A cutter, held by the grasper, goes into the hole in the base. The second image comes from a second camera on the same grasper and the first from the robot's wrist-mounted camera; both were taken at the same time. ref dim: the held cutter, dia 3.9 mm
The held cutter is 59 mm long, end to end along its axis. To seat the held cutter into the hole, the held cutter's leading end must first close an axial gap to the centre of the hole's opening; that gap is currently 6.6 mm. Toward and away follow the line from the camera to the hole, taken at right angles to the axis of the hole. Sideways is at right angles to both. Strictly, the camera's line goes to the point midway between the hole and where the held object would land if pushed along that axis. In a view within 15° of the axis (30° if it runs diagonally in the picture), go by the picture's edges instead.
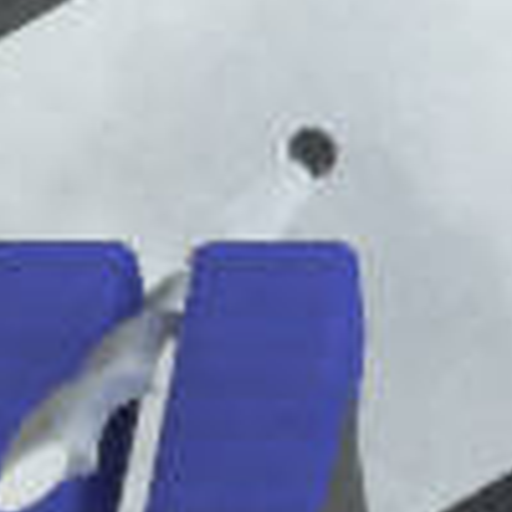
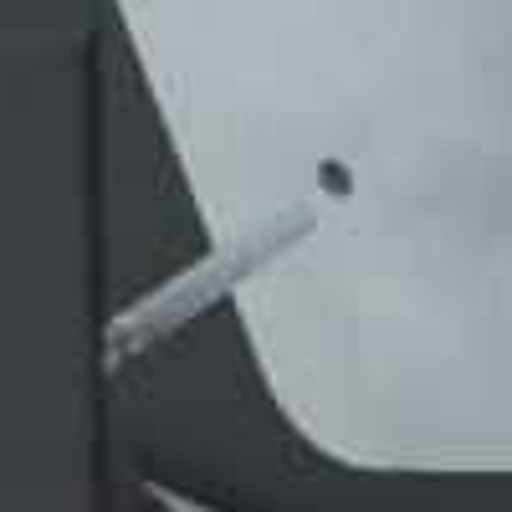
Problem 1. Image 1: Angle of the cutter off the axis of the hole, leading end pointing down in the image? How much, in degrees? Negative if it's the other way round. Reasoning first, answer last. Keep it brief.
Leading end at [288, 183]
50 mm back along its center line: [99, 400]
If it were straight, that would be at [140, 402]
The difference has a component of 1.5 px up in the image
At about 20.98 px/mm, that's 1.5 / 20.98 = 0.1 mm
Its tail end leans asin(0.1 / 50) = 0° that way
=> 0
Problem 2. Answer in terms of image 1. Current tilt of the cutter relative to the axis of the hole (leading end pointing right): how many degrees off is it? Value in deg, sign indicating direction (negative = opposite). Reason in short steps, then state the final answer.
Leading end at [288, 183]
50 mm back along its center line: [99, 400]
If it were straight, that would be at [140, 402]
The difference has a component of 41.7 px left
At about 20.38 px/mm, that's 41.7 / 20.38 = 2.0 mm
Its tail end leans asin(2.0 / 50) = 2° that way, so its leading end points right
=> 2
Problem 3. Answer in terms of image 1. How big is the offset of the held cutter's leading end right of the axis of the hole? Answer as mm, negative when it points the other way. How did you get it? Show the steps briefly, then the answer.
Leading end at [288, 183], hole at [310, 154]
Gap along the axis ≈ 6.6 mm
Pushed straight in, it lands at [299, 167]
Its miss has a component of 10.6 px left
Scale that way ≈ 11.58 px/mm
Offset = 10.6 / 11.58 = 0.9 mm
=> -0.9
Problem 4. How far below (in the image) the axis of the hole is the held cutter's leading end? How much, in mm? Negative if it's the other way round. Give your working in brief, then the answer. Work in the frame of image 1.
Leading end at [288, 183], hole at [310, 154]
Gap along the axis ≈ 6.6 mm
Pushed straight in, it lands at [299, 167]
Its miss has a component of 12.8 px down in the image
Scale that way ≈ 11.78 px/mm
Offset = 12.8 / 11.78 = 1.1 mm
=> 1.1
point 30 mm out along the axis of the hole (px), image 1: [251, 242]
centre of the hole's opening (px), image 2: [334, 180]
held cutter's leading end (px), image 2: [303, 215]
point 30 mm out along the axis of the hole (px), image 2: [141, 298]
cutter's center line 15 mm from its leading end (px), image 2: [208, 279]
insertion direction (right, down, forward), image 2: [0.68, -0.36, 0.64]
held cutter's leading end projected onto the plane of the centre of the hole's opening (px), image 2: [341, 191]
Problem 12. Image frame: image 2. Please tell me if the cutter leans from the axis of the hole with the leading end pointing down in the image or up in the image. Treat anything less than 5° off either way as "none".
none
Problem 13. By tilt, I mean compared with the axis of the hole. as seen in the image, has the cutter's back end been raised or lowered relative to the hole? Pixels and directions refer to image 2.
it's been lowered.
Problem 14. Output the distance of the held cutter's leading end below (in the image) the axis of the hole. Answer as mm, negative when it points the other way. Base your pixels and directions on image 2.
1.4
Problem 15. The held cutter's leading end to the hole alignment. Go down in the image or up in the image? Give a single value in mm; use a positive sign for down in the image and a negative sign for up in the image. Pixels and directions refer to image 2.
-1.4
